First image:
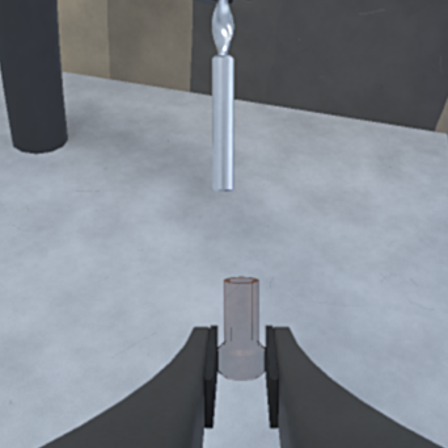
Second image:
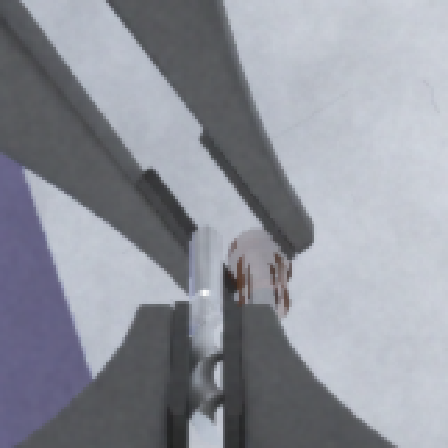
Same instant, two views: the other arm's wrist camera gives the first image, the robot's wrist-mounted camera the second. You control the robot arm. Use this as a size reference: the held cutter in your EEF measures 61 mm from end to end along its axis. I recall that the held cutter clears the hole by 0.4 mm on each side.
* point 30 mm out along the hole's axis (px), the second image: (272, 378)
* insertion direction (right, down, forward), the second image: [0.00, -0.24, 0.97]
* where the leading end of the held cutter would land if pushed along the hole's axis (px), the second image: (206, 194)
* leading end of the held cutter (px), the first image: (223, 191)
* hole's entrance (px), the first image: (241, 280)
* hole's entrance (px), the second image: (264, 303)
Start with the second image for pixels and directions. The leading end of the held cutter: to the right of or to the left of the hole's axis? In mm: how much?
left, 9 mm
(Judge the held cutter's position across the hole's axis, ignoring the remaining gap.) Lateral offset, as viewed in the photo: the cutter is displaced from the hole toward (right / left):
Left
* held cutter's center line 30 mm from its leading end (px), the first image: (222, 44)
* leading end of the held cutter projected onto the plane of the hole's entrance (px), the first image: (223, 300)
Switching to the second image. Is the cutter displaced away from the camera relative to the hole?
No
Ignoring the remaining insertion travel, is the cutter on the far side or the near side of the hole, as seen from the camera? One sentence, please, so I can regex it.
It is on the near side.
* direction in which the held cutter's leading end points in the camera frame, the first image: [0.00, 0.99, 0.10]
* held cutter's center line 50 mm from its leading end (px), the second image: (205, 382)
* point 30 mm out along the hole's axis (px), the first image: (241, 158)
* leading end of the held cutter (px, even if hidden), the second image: (206, 239)
